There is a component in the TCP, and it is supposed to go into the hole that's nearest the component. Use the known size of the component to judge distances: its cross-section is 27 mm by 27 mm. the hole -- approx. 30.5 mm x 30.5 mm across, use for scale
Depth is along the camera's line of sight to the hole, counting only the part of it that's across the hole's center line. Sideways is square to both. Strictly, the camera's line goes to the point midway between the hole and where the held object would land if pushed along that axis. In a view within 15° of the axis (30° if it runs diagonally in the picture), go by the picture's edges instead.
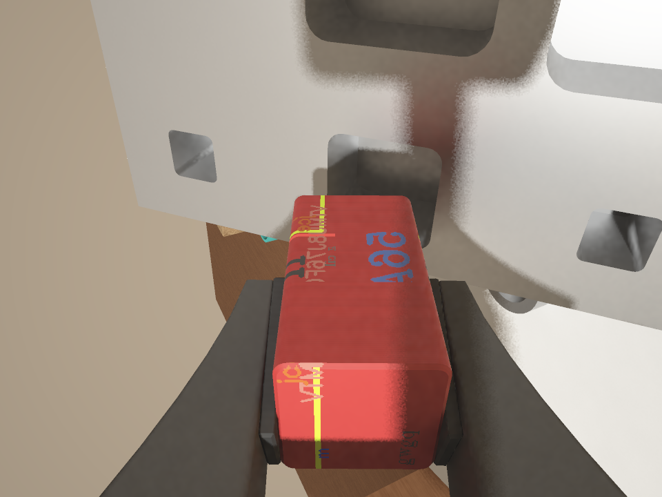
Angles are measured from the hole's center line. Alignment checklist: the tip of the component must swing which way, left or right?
right
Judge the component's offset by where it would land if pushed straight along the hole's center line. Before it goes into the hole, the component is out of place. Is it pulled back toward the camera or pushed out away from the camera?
Pushed out
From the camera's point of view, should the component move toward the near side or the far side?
Toward the near side.
